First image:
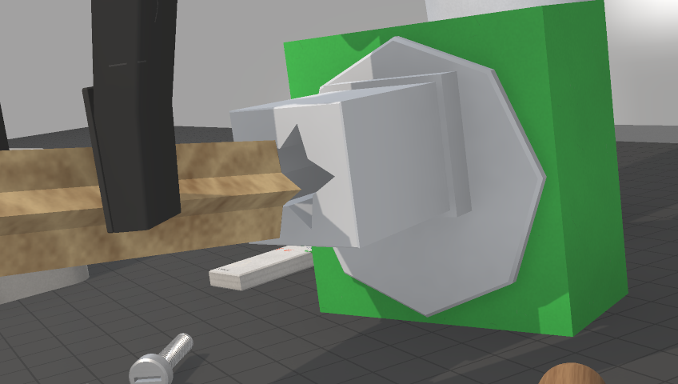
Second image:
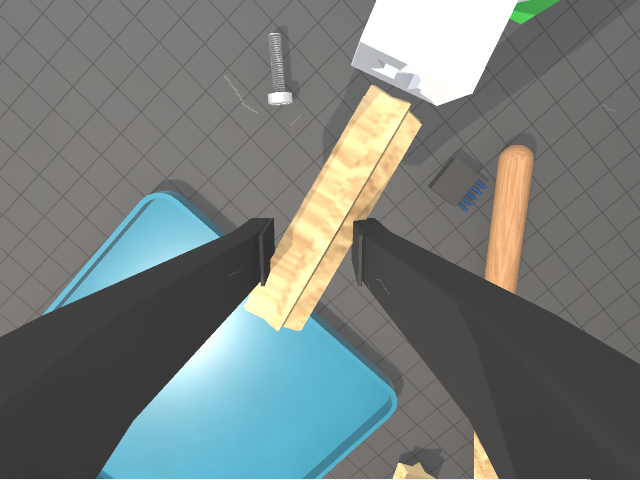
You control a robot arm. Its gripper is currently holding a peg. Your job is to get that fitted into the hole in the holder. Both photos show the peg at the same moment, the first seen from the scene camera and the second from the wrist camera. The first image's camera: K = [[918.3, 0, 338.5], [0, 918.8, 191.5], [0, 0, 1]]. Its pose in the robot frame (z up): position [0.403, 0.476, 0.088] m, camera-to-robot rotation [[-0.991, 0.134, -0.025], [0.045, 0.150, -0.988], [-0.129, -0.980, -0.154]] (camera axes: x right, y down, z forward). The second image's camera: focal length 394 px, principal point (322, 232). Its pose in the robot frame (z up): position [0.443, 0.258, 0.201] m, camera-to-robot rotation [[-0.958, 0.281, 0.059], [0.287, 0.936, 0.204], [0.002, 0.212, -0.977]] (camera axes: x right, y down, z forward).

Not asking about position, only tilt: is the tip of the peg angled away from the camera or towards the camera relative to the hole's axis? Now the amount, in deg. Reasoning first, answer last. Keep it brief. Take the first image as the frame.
If it were straight, the peg would be seen about 44° from end-on
It's seen about 49° from end-on
Its back end leans 49 - 44 = 5° away from the camera, so its tip points towards the camera
Answer: 5 degrees towards
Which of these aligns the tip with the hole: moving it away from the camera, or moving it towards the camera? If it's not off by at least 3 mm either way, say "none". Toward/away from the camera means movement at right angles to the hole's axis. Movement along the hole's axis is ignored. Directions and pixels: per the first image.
none
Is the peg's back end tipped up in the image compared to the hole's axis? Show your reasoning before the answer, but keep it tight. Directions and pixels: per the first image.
Tip at (269, 188)
50 mm back along its center line: (88, 204)
If it were straight, that would be at (108, 237)
The difference has a component of 37.0 px up in the image
At about 4.82 px/mm, that's 37.0 / 4.82 = 7.7 mm
Its back end leans asin(7.7 / 50) = 9° that way, so its tip points down in the image
Answer: yes
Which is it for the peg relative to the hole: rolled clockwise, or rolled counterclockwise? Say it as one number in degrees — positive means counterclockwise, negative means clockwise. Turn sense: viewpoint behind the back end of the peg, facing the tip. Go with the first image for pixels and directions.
0
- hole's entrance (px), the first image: (291, 177)
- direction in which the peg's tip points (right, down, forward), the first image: [0.71, -0.07, 0.70]
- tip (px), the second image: (393, 103)
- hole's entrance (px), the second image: (404, 78)
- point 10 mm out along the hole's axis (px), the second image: (391, 106)
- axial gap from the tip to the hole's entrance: 8.9 mm
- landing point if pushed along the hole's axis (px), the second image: (404, 79)
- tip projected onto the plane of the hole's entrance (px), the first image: (292, 182)
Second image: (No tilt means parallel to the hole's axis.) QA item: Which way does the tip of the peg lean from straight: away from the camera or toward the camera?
The tip leans 8° away from the camera.
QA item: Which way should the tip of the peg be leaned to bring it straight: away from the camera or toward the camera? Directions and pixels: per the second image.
The tip should be leaned 8° toward the camera.
